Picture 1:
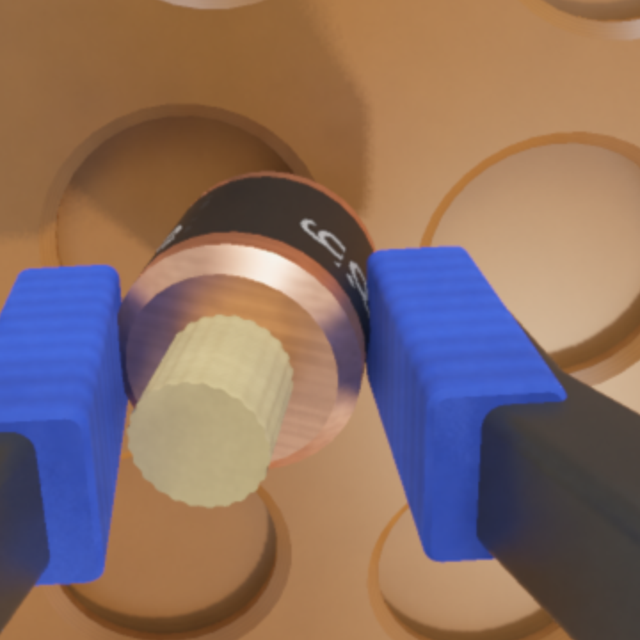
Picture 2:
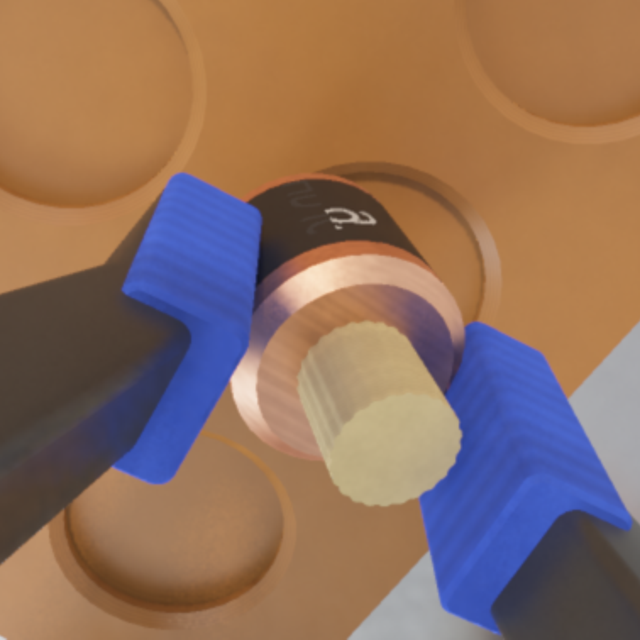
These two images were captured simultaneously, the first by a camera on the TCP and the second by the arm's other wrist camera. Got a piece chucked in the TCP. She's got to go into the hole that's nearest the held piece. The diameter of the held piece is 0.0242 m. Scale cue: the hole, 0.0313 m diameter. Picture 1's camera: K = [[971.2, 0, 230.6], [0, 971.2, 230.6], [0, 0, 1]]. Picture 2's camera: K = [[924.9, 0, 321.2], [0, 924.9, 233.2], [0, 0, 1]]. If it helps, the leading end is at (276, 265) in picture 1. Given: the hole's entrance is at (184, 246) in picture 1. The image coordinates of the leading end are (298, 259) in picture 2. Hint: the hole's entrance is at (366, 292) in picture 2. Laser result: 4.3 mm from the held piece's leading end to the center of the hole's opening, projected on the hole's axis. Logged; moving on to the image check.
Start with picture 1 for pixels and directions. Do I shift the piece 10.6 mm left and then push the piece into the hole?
Not yet. Swing the piece's rear end 14° right, pivoting on its leading end. Then make that move, and push it straight in.
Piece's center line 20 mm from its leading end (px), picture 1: (240, 346)
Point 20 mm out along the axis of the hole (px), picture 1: (181, 317)
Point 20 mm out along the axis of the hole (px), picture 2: (380, 366)
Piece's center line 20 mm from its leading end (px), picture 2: (343, 347)
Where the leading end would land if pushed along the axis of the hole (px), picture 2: (298, 247)
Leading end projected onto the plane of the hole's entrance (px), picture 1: (273, 251)
